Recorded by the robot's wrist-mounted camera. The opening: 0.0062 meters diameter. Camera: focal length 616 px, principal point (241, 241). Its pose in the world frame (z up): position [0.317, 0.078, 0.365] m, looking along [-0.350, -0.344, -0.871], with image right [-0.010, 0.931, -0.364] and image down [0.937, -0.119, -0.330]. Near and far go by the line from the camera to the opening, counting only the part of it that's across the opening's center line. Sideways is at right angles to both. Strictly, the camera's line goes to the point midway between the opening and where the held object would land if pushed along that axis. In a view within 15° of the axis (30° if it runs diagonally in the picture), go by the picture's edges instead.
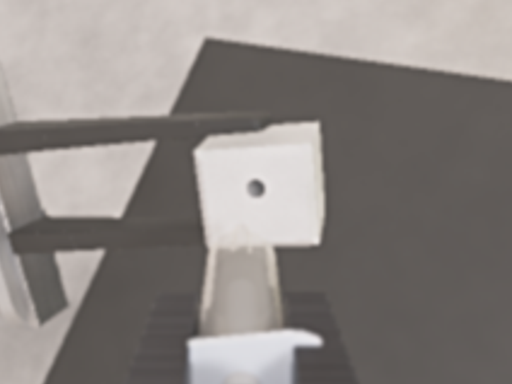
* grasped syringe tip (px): (241, 230)
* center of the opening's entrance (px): (255, 188)
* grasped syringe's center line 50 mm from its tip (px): (241, 316)
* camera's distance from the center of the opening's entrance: 18.7 cm
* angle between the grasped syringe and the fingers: 0 degrees
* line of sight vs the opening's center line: 19 degrees
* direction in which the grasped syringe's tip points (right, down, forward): [0.00, -0.37, 0.93]
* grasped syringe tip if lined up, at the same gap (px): (245, 207)
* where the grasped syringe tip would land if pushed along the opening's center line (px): (251, 209)
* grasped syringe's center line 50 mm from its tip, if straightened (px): (198, 316)
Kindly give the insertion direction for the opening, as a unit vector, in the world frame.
[-0.67, -0.11, -0.74]
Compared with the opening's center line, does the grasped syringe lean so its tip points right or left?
left
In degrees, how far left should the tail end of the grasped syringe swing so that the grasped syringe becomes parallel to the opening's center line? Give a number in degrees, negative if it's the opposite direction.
+9
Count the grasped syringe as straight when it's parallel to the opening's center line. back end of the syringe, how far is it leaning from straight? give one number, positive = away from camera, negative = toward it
-5°
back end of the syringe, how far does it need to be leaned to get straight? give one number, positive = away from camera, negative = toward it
+5°
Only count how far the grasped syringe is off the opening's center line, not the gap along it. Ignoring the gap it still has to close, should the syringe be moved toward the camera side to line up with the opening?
Yes
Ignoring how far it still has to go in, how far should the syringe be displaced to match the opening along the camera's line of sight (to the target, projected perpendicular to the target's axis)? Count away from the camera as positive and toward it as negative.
-6.7 mm
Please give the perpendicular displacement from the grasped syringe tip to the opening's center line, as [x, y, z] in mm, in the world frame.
[-4.9, 2.8, 4.0]
